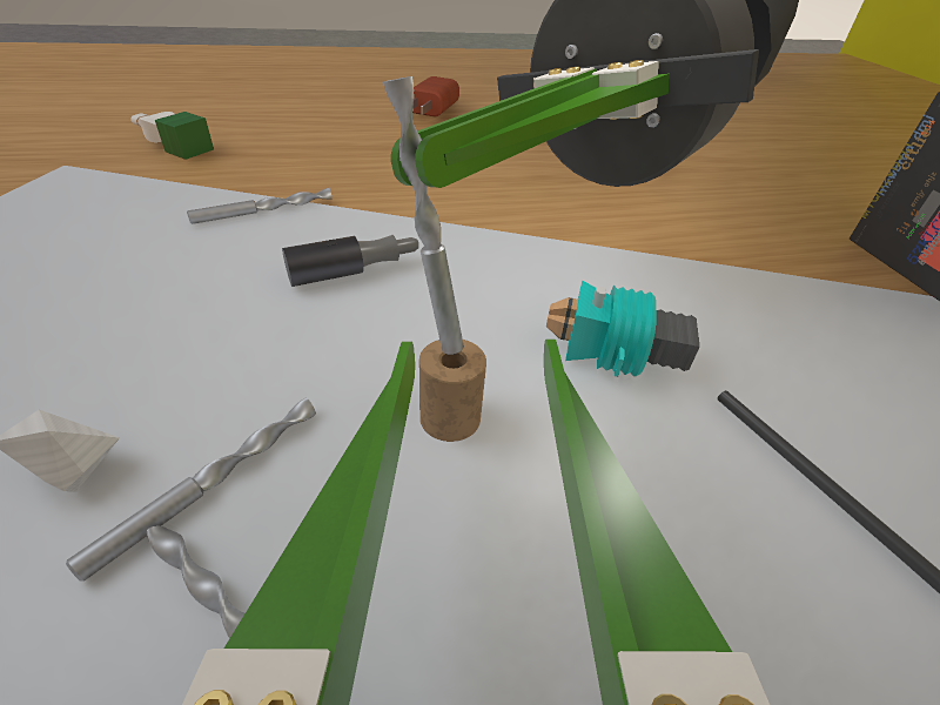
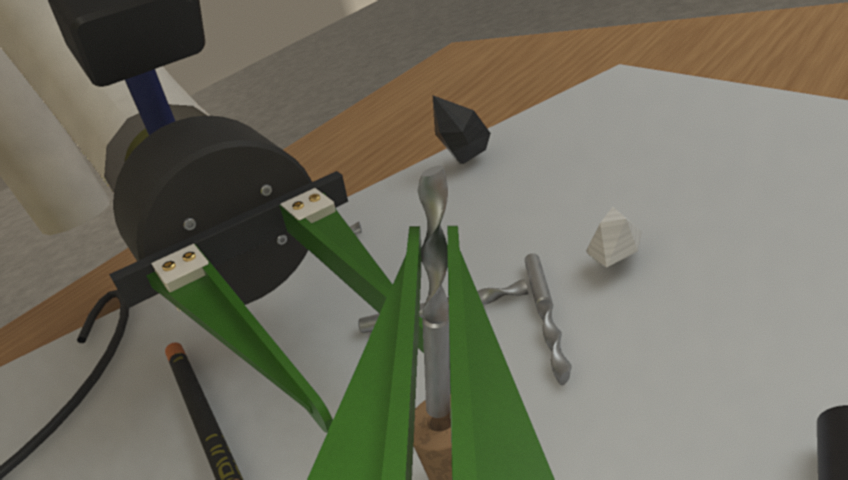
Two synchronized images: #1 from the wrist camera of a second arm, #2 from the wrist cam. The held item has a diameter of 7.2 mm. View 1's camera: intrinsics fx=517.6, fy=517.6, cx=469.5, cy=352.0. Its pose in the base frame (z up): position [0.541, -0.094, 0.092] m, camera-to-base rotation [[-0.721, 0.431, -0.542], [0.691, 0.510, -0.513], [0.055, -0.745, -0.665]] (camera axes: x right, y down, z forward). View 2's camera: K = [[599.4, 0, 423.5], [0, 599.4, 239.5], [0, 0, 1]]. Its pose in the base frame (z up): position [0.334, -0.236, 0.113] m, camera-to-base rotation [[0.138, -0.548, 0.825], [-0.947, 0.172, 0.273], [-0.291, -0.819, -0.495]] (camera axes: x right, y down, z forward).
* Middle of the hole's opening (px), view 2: (441, 419)
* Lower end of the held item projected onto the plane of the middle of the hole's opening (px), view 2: (441, 419)

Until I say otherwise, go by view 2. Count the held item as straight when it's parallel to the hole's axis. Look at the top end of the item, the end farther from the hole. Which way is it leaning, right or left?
Right

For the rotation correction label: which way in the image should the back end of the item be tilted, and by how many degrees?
Left, 15°
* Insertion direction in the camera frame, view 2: [0.29, 0.82, 0.50]
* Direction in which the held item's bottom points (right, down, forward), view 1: [0.15, 0.83, 0.53]
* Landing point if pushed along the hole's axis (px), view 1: (452, 358)
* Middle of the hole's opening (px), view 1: (453, 358)
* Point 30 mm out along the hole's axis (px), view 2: (411, 346)
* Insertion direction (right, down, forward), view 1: [-0.06, 0.74, 0.67]
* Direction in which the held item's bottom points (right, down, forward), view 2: [0.03, 0.86, 0.52]
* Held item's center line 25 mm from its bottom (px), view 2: (436, 346)

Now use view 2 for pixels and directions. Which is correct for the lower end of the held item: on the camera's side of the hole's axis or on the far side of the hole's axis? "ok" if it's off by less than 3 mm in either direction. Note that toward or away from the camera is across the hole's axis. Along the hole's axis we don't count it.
ok
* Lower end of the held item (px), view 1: (453, 349)
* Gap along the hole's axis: 3.9 mm
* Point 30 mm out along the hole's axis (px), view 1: (456, 281)
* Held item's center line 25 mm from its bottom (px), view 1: (438, 278)
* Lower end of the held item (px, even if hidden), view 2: (438, 410)

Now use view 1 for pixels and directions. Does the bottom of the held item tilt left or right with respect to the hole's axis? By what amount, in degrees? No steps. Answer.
12 degrees right
